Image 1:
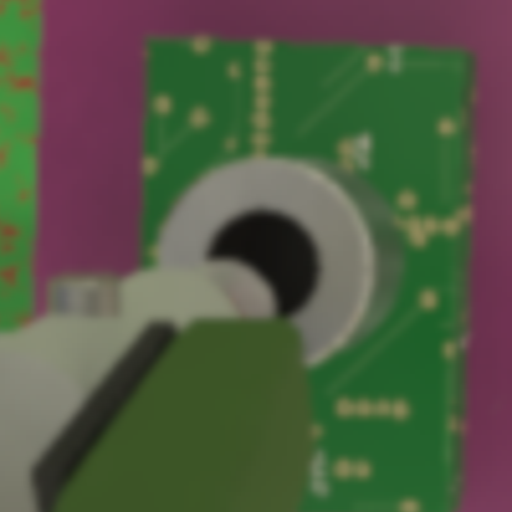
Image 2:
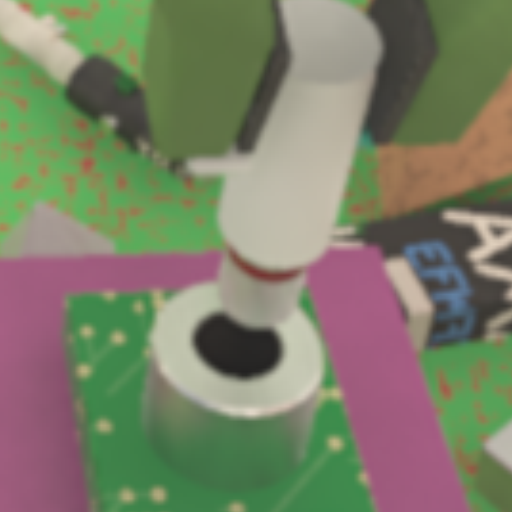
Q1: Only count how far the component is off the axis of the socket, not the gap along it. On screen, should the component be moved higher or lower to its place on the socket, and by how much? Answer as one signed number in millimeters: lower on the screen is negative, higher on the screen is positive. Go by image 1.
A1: +3.5 mm
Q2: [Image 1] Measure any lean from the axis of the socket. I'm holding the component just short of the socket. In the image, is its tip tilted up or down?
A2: Up
